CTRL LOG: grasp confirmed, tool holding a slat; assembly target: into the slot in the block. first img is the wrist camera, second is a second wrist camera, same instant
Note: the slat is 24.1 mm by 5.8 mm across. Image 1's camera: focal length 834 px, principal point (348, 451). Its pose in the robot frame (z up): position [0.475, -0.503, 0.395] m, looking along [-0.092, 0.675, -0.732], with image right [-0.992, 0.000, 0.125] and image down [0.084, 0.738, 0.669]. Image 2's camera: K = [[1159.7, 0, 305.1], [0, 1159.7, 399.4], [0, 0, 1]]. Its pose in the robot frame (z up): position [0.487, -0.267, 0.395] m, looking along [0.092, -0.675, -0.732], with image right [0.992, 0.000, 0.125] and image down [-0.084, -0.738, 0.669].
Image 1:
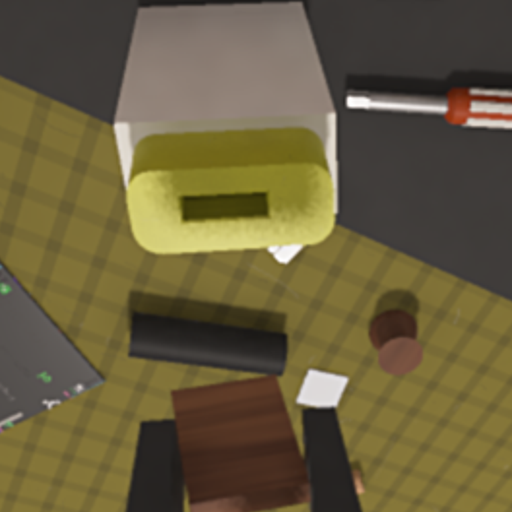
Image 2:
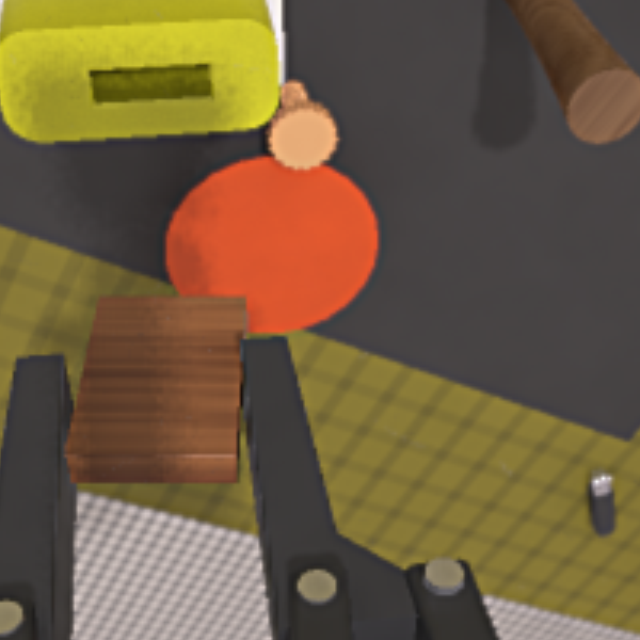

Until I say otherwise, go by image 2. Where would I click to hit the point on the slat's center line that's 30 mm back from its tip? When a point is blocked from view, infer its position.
(156, 436)

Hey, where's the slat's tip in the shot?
(174, 309)

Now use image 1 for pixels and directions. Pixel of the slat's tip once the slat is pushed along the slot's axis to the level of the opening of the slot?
(220, 218)

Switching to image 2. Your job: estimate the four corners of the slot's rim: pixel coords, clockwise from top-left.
(89, 72), (209, 65), (211, 98), (94, 105)

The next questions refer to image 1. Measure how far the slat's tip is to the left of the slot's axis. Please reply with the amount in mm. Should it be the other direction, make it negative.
+1.4

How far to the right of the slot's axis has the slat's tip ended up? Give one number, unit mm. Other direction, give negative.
-1.4

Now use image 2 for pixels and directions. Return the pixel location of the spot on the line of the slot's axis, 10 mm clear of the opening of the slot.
(152, 107)

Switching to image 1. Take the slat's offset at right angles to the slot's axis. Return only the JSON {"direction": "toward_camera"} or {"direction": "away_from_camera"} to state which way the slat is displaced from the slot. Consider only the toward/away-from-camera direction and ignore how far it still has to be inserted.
{"direction": "away_from_camera"}

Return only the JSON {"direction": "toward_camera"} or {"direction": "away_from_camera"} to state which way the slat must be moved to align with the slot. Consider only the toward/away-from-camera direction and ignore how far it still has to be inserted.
{"direction": "toward_camera"}

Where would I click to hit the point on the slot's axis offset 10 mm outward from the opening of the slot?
(225, 222)

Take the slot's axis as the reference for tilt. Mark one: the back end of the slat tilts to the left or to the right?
right

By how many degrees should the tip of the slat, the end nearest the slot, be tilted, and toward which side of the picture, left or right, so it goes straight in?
7.3° to the right

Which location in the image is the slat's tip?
(224, 391)

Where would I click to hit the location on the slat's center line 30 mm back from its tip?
(246, 480)

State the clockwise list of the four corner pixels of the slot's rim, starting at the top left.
(179, 197), (267, 192), (269, 216), (182, 221)

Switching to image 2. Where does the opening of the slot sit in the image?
(151, 85)

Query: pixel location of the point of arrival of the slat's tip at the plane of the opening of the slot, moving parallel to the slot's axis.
(157, 70)

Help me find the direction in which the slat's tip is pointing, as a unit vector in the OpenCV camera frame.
[0.00, -0.68, 0.74]

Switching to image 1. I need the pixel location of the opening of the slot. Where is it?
(224, 207)

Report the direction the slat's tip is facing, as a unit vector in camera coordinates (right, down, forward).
[-0.25, -0.65, 0.72]
